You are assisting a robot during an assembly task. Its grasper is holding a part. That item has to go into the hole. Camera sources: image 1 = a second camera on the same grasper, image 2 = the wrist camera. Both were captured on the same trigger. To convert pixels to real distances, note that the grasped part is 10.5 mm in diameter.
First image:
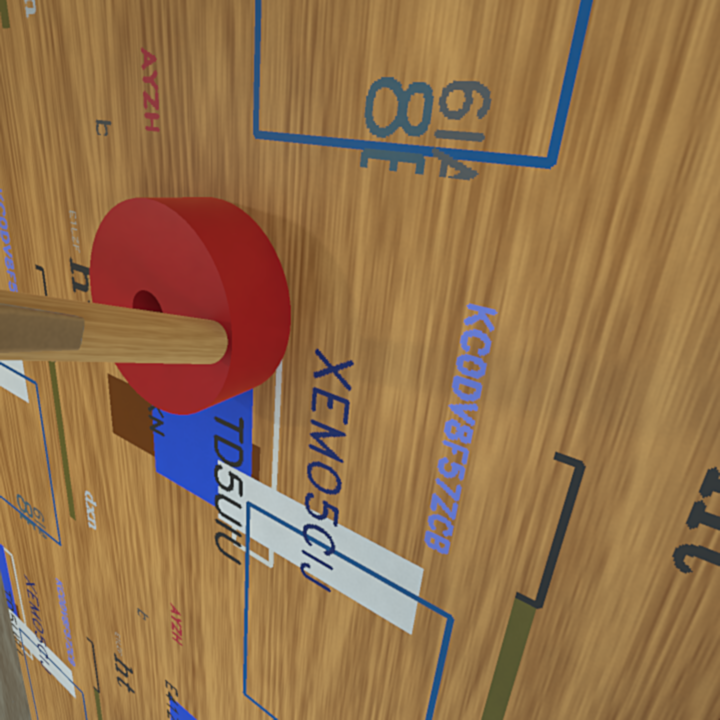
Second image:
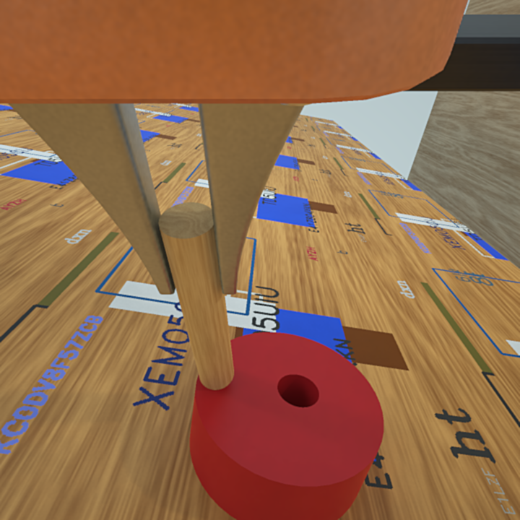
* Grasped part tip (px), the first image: (208, 342)
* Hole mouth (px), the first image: (147, 314)
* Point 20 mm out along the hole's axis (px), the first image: (72, 331)
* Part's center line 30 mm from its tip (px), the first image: (105, 333)
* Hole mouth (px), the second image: (298, 390)
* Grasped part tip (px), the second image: (216, 373)
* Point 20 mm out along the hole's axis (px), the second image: (313, 339)
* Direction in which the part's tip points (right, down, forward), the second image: [0.00, 0.69, 0.72]
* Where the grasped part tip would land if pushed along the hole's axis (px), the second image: (216, 378)
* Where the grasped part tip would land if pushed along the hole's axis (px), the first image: (215, 340)

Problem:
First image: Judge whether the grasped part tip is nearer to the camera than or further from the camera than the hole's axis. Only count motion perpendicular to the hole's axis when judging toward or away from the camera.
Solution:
Nearer

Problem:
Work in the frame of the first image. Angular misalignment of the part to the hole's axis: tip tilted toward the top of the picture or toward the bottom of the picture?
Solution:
Down

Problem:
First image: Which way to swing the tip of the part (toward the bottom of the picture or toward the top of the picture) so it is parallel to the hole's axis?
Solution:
Up

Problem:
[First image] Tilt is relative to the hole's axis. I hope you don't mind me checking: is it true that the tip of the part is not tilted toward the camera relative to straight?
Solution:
Yes

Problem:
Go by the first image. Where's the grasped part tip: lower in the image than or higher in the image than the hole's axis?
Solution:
Lower

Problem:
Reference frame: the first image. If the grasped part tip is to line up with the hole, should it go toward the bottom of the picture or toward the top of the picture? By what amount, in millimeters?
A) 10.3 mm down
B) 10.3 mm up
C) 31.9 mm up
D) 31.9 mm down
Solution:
B

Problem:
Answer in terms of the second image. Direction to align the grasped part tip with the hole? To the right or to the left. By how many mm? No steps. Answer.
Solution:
Right, 25.4 mm

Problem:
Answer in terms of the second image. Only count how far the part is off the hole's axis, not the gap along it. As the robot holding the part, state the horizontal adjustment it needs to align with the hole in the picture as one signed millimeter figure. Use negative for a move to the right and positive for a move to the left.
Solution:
-25.4 mm
